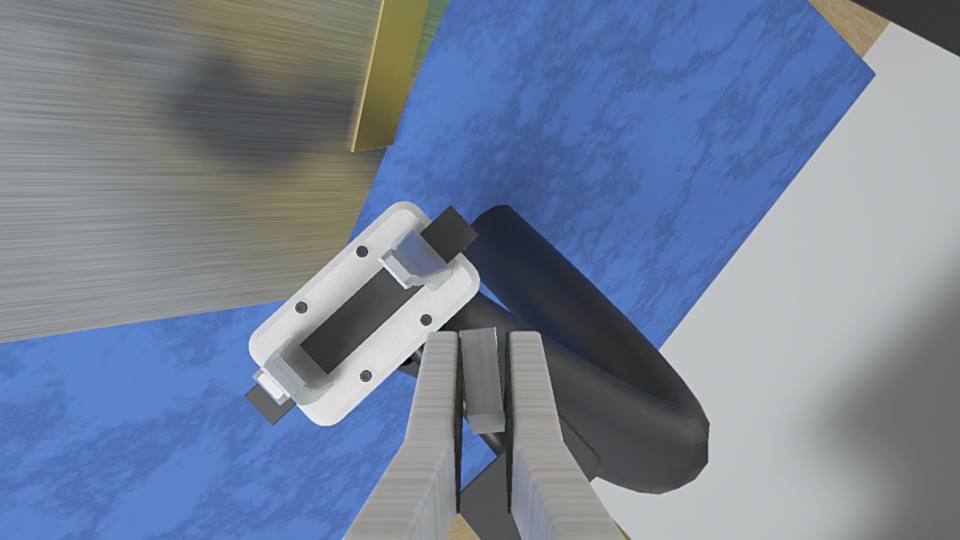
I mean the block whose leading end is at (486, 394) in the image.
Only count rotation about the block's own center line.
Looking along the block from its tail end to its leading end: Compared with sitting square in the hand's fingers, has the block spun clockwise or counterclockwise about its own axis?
counterclockwise

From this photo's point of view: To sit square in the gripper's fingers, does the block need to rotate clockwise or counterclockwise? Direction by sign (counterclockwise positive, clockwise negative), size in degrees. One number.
-5

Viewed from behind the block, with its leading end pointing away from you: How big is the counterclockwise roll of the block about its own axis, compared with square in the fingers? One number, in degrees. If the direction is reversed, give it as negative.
5

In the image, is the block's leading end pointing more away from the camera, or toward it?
away

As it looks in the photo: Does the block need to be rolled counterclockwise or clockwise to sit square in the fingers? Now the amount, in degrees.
5° clockwise
